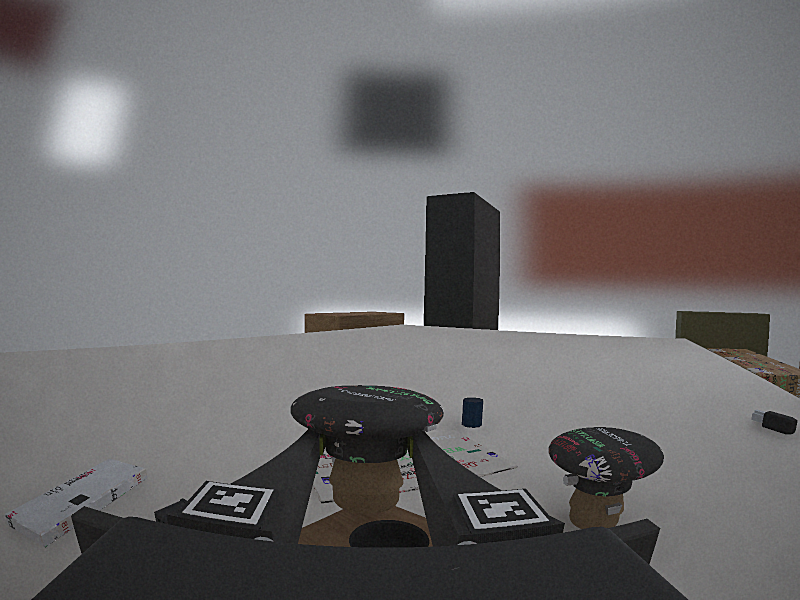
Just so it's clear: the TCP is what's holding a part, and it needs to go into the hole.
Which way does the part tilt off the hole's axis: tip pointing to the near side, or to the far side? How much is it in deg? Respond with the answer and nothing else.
Near side, 4.4°
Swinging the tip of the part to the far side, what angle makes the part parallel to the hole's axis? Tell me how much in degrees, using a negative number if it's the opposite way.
4.4
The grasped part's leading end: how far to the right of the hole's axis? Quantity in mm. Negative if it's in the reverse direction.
-9
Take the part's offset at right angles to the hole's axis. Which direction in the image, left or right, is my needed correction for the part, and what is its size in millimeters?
Right, 9 mm
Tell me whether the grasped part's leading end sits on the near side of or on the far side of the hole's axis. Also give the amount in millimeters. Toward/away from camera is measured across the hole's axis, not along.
Far side, 13 mm
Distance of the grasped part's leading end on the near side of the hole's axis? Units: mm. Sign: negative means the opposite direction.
-13
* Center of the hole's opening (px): (389, 539)
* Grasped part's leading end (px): (366, 500)
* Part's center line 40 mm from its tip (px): (367, 404)
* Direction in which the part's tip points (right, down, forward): [-0.03, 1.00, -0.07]
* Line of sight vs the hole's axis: 55.3°
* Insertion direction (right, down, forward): [-0.03, 1.00, 0.01]
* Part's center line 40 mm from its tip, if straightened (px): (366, 405)
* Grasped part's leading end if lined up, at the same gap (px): (389, 517)
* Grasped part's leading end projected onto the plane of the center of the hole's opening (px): (366, 521)
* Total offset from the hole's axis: 16 mm
